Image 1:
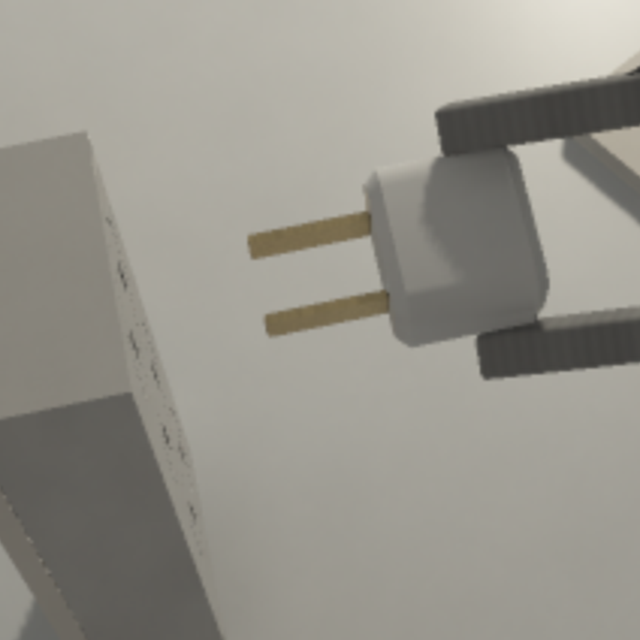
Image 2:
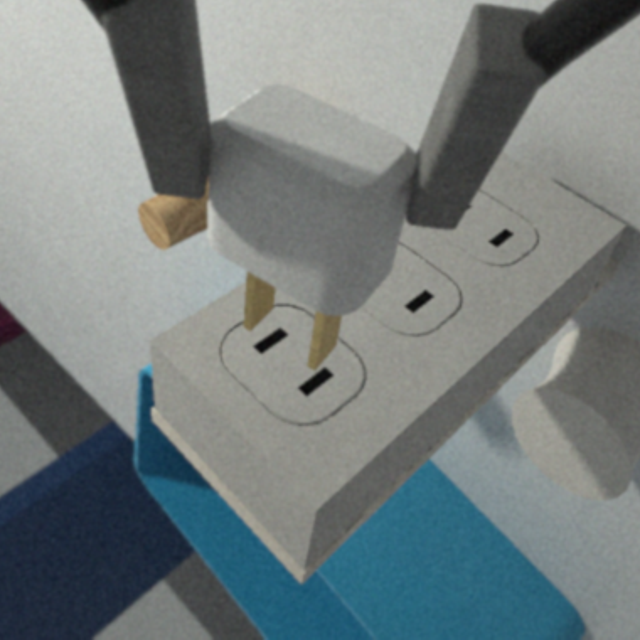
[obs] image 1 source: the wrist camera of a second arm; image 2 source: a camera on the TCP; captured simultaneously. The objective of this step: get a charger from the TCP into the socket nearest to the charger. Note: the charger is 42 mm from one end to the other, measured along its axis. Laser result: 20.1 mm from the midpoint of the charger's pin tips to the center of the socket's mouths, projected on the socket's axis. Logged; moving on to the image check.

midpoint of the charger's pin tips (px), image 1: (256, 287)
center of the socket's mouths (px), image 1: (128, 310)
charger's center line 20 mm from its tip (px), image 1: (388, 260)
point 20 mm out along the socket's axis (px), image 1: (255, 284)
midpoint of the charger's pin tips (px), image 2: (289, 338)
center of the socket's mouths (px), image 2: (293, 360)
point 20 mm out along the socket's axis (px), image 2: (302, 290)
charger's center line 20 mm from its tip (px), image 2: (300, 252)
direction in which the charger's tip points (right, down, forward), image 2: [-0.12, 0.74, 0.67]
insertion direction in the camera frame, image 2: [-0.12, 0.74, 0.66]
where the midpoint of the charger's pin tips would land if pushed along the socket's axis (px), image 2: (280, 407)
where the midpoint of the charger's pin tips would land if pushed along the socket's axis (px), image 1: (123, 314)

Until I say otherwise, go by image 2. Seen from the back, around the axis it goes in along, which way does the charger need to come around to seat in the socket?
Clockwise

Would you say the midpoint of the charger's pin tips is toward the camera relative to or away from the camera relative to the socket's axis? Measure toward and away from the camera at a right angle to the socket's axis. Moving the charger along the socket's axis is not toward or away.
toward

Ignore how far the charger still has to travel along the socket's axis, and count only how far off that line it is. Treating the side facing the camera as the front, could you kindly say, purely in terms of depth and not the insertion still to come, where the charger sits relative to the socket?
In front of it

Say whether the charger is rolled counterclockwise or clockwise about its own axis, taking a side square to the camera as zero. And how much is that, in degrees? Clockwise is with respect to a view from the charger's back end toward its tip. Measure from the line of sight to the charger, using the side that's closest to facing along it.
clockwise, 30 deg

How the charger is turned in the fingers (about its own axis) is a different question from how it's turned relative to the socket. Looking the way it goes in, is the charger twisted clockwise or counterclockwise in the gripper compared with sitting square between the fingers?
It's twisted clockwise in the gripper.
